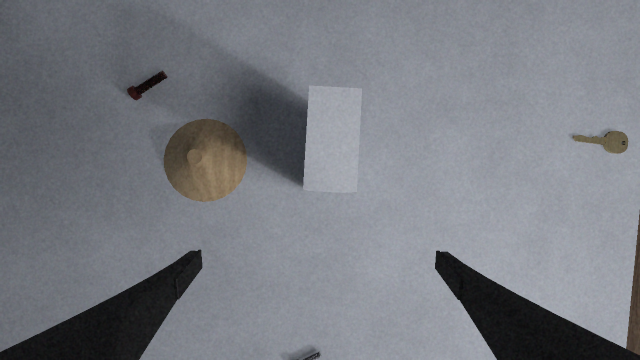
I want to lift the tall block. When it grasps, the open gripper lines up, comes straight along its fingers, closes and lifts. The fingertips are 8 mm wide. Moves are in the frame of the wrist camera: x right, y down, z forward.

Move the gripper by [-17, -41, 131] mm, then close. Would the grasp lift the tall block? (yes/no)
yes

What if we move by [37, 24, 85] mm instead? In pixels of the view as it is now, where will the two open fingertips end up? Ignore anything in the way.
[306, 264] and [445, 264]

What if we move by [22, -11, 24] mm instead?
[268, 221] and [464, 222]
